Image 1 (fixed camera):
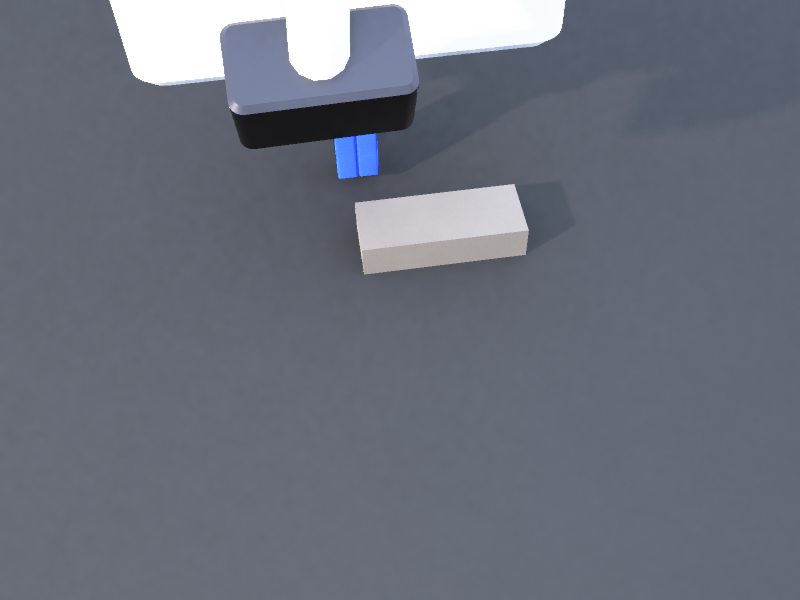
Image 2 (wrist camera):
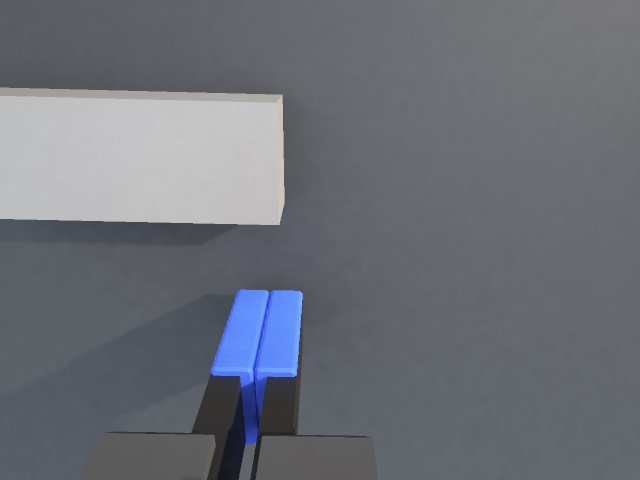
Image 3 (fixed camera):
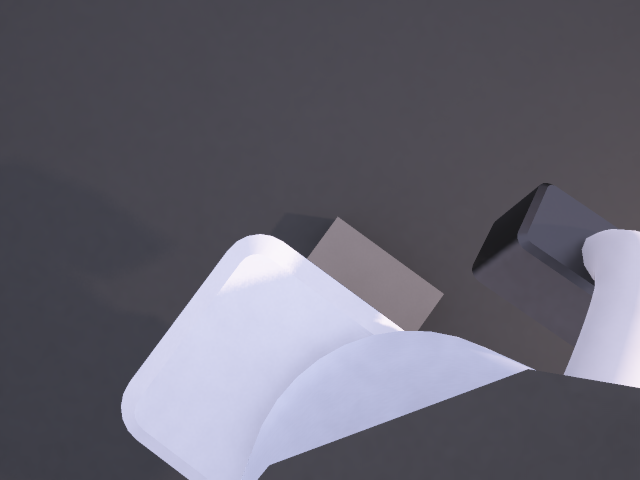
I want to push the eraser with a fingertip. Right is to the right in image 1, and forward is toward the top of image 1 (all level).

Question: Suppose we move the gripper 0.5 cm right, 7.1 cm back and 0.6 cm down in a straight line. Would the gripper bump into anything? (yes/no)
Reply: yes
